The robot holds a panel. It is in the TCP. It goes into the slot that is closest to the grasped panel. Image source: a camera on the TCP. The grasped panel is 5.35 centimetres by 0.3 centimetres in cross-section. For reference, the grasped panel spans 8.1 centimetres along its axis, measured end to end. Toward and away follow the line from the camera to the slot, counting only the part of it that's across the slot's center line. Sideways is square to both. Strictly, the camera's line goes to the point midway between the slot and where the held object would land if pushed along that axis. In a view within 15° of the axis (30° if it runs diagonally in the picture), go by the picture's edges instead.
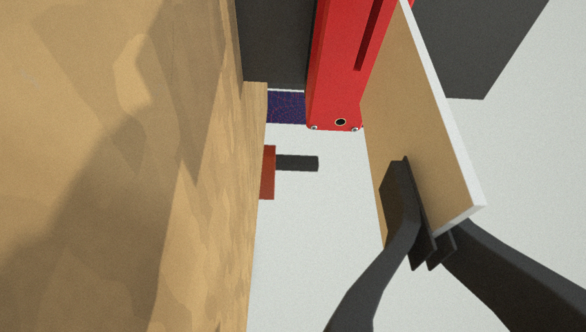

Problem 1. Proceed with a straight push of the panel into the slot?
Yes. It's lined up and straight, so slide it straight in.
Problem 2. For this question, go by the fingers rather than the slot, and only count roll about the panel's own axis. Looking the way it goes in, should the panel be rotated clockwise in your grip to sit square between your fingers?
No
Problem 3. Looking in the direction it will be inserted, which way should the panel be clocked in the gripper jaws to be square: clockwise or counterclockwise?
Counterclockwise
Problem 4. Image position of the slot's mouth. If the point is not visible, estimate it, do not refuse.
[370, 25]
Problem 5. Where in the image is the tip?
[378, 60]
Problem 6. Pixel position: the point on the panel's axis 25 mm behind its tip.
[388, 101]
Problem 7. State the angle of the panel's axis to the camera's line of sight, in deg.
40
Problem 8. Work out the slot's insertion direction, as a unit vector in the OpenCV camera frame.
[0.01, -0.85, 0.53]
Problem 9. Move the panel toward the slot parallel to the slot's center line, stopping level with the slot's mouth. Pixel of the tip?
[370, 25]
